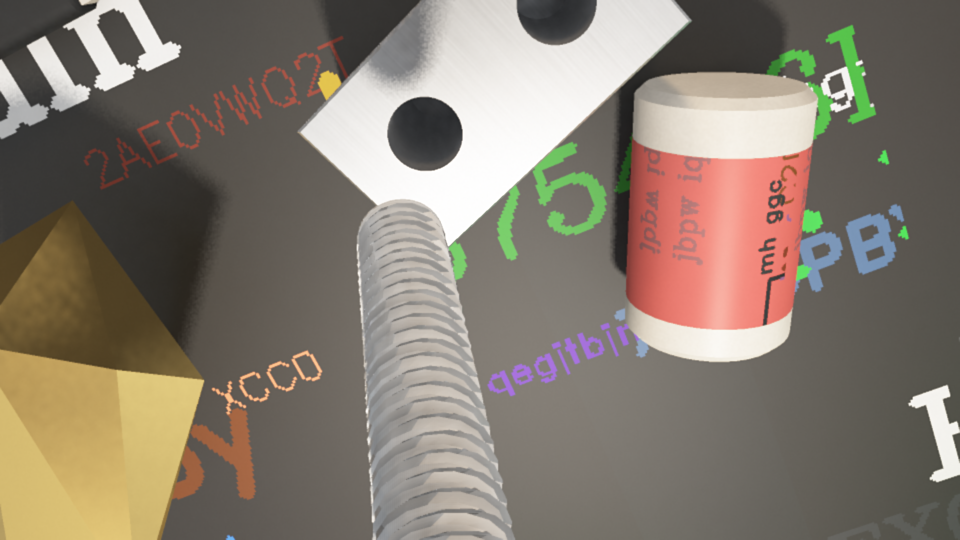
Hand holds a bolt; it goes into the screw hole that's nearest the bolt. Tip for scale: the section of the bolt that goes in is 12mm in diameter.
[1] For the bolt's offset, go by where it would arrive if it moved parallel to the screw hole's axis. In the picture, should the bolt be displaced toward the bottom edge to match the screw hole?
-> No
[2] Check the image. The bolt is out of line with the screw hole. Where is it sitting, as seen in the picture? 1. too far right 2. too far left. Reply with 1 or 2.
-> 2
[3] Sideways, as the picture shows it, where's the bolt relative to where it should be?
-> Too far left
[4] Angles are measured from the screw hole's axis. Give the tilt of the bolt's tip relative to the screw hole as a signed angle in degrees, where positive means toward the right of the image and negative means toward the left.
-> -8°
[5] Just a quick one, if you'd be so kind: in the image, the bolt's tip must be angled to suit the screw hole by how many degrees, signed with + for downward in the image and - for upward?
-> +11°
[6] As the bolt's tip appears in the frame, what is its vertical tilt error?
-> Tip tilted up
